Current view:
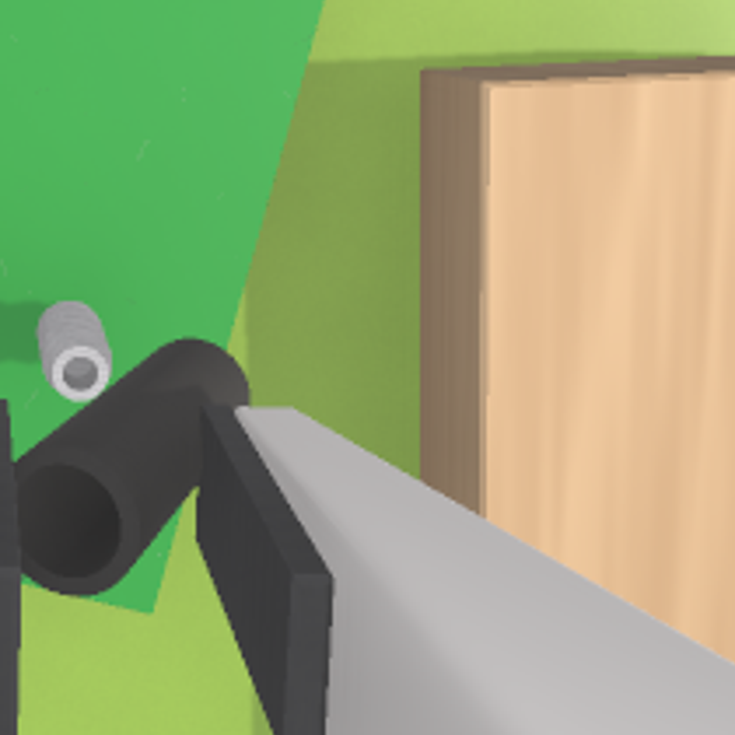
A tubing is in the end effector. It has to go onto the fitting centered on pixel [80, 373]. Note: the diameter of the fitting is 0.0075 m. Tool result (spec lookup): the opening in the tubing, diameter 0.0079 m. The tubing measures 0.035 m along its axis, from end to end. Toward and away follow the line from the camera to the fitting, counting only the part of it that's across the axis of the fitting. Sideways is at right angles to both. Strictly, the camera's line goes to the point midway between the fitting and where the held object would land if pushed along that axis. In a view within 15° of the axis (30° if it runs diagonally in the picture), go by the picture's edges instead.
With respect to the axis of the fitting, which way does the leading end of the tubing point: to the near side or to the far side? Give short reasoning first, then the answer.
Leading end at (194, 393)
30 mm back along its center line: (89, 497)
If it were straight, that would be at (268, 534)
The difference has a component of 78.6 px to the near side
At about 13.46 px/mm, that's 78.6 / 13.46 = 5.8 mm
Its back end leans asin(5.8 / 30) = 11° that way, so its leading end points to the far side
Final answer: Far side
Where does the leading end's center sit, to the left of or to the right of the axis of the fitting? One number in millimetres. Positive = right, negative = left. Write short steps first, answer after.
Leading end at (194, 393), fitting at (80, 373)
Gap along the axis ≈ 12.8 mm
Pushed straight on, it lands at (173, 352)
Its miss has a component of 94.7 px right
Scale that way ≈ 9.68 px/mm
Offset = 94.7 / 9.68 = 9.8 mm
Final answer: +9.8
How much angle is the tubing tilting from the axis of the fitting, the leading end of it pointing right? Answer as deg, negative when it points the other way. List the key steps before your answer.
Leading end at (194, 393)
30 mm back along its center line: (89, 497)
If it were straight, that would be at (268, 534)
The difference has a component of 154.2 px left
At about 14.14 px/mm, that's 154.2 / 14.14 = 10.9 mm
Its back end leans asin(10.9 / 30) = 21° that way, so its leading end points right
Final answer: +21
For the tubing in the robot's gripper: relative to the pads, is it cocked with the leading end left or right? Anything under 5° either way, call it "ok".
Right
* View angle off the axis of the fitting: 19°
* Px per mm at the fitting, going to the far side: 9.3
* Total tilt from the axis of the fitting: 24°
